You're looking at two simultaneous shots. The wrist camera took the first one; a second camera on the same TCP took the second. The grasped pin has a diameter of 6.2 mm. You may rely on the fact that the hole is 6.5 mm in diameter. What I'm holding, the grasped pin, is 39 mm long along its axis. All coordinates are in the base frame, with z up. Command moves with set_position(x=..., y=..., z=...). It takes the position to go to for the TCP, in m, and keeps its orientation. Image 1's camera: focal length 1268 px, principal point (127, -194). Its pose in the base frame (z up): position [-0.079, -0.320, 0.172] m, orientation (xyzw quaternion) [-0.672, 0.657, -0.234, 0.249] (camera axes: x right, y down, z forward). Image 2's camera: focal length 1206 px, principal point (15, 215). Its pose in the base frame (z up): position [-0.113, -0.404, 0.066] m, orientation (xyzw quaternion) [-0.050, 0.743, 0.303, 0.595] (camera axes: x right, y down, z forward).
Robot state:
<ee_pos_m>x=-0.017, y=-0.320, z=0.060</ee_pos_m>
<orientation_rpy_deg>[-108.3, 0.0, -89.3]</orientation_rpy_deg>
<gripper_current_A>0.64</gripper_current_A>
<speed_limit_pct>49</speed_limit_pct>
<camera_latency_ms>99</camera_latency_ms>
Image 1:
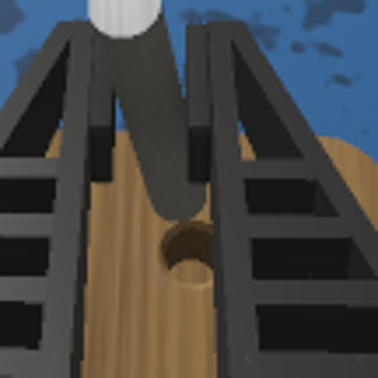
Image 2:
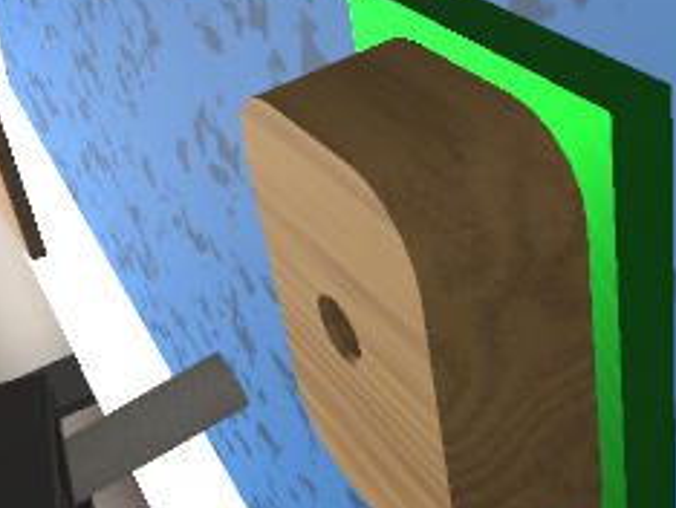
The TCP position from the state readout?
x=-0.017, y=-0.320, z=0.060
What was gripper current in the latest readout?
0.64 A
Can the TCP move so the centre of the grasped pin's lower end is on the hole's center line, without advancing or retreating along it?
set_position(x=-0.019, y=-0.322, z=0.060)
